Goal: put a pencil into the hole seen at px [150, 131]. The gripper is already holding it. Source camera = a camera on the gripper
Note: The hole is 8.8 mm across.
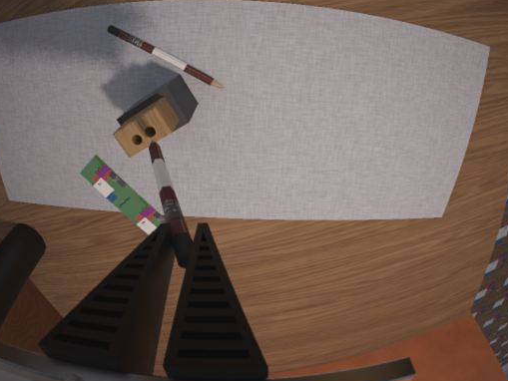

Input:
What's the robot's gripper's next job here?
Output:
Swing the pencil's tail end 20 deg left, pivoting on its leading end. Shift the pencil 2 mm left and 6 mm up in the image. Then push it straight in.
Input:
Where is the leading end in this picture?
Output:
(152, 139)
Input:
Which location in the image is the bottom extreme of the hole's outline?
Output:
(150, 137)
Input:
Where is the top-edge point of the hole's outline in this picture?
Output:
(149, 126)
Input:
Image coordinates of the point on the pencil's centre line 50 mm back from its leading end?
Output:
(159, 165)
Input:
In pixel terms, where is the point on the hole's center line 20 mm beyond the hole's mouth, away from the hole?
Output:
(142, 141)
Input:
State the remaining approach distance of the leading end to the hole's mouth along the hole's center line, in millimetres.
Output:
3 mm
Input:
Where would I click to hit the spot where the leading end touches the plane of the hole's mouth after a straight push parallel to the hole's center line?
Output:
(153, 138)
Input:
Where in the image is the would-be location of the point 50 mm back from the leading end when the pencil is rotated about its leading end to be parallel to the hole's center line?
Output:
(132, 169)
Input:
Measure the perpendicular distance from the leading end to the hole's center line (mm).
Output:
6 mm
